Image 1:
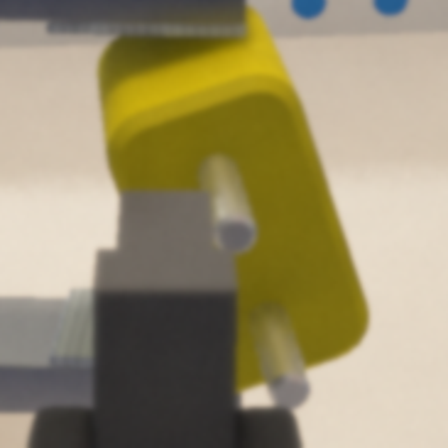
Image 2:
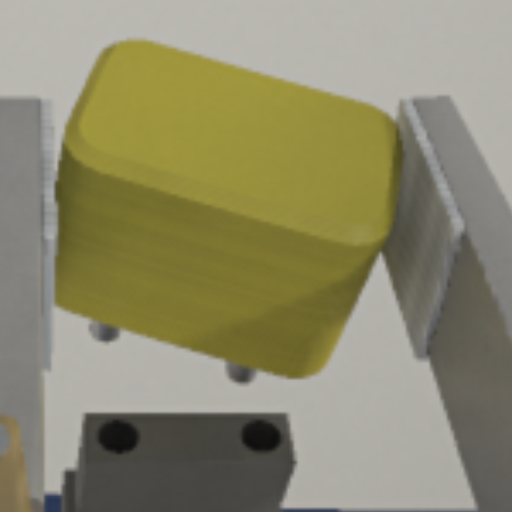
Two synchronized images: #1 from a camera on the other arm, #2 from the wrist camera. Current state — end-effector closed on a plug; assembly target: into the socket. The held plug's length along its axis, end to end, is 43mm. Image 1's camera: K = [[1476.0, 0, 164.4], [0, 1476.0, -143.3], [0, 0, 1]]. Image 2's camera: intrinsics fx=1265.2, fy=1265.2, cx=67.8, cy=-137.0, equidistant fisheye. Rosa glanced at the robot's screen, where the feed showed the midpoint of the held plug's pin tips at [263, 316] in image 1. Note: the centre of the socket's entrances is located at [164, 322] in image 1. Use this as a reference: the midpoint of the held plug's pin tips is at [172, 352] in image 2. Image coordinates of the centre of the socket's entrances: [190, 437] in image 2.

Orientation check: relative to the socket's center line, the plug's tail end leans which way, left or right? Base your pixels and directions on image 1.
left
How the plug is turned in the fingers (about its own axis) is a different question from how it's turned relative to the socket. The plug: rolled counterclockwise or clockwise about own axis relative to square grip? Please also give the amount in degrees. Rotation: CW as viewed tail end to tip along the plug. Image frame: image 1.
clockwise, 19°
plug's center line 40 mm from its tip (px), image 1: [216, 152]
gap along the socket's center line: 6 mm
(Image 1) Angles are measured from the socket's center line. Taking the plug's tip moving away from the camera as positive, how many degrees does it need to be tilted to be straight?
-3°
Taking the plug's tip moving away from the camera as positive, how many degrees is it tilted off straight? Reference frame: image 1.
3°
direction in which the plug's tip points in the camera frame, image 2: [-0.12, 0.83, 0.54]
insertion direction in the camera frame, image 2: [-0.07, 0.88, 0.47]
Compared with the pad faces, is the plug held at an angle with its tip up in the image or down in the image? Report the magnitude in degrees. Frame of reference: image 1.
down, 5°
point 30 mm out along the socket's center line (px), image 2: [225, 286]
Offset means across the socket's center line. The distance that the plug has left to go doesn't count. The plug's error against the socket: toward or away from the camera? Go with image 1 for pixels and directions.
Away
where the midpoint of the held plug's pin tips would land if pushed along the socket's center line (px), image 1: [267, 344]
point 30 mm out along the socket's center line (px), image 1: [164, 199]
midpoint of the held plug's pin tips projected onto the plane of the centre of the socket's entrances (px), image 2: [166, 379]
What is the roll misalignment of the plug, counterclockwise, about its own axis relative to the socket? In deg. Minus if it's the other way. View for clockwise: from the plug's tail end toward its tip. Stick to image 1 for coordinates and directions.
-18
